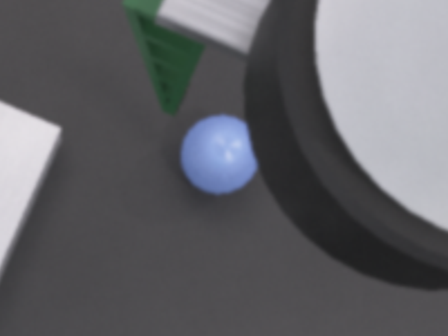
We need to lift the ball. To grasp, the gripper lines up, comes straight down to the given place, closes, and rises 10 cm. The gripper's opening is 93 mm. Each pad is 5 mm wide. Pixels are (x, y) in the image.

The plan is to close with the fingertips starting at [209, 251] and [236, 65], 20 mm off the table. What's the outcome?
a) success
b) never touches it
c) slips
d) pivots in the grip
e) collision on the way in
a
